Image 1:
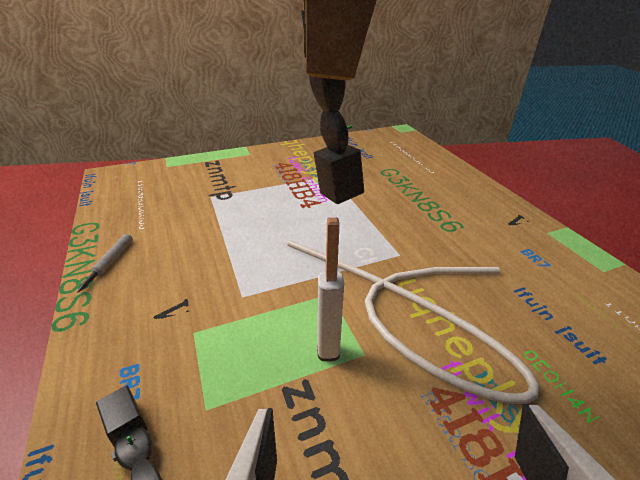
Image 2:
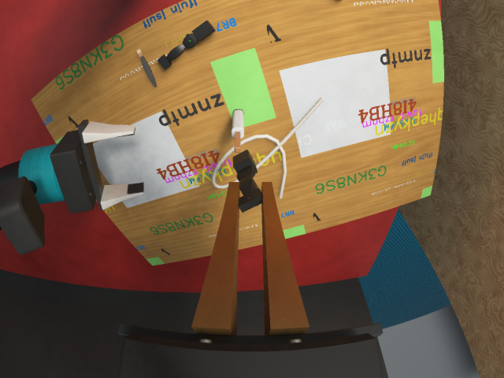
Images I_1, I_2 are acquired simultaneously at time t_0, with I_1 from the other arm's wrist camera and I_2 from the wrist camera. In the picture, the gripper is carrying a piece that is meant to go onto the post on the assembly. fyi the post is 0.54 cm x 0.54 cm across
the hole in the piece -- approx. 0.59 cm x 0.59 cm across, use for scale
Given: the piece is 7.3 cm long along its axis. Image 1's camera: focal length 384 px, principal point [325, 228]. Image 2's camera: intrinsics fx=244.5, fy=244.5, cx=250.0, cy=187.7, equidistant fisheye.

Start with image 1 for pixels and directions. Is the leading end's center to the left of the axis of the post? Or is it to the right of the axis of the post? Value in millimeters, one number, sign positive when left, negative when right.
-3

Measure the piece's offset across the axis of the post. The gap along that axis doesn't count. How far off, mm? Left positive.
-3 mm

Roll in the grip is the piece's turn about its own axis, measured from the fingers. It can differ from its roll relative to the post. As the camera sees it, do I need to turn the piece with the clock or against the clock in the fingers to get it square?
with

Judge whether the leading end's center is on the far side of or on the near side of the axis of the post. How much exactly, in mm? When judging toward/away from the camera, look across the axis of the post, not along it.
6 mm to the far side

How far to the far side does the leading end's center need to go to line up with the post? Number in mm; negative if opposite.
-6

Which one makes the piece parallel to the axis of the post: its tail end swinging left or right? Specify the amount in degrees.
9° right

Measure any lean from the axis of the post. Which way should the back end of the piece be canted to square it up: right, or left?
It should be canted right.

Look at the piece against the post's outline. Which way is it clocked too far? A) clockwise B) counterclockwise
B

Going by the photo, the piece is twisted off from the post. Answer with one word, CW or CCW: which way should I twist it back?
CW

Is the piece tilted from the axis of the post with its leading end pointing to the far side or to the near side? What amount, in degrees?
2° to the near side

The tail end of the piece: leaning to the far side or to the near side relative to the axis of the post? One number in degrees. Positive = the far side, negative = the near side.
2
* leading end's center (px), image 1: [342, 193]
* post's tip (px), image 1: [333, 219]
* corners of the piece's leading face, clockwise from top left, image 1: [319, 193], [346, 181], [365, 192], [337, 205]
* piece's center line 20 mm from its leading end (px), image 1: [336, 151]
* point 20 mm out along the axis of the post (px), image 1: [334, 180]
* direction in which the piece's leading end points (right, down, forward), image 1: [0.14, 0.83, 0.55]
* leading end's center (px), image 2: [243, 160]
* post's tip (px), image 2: [237, 150]
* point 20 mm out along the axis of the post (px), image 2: [237, 161]
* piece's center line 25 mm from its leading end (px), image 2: [245, 171]
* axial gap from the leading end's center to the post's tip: 10 mm
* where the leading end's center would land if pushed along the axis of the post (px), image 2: [243, 154]
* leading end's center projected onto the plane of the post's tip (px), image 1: [341, 212]

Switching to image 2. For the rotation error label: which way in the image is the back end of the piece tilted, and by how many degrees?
Right, 3°

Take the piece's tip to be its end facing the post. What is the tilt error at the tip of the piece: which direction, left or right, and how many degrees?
Left, 3°

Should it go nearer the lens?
Yes

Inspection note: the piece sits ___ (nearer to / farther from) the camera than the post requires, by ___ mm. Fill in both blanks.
Farther from, 4 mm
